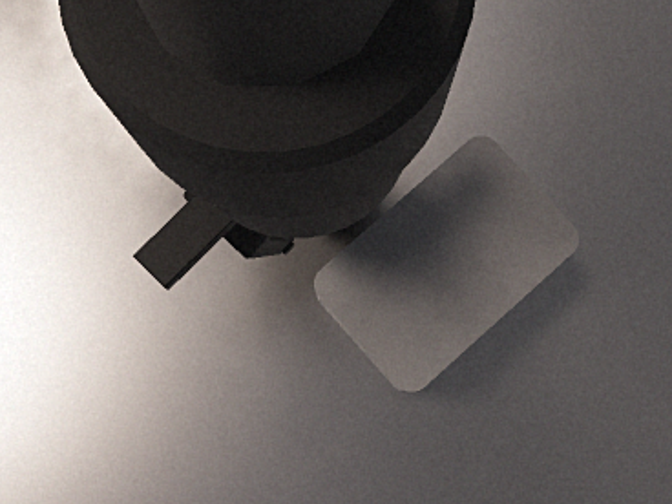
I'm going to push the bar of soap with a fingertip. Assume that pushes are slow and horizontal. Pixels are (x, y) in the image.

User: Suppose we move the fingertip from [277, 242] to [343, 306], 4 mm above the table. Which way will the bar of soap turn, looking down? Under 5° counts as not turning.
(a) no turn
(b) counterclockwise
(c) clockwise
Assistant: b
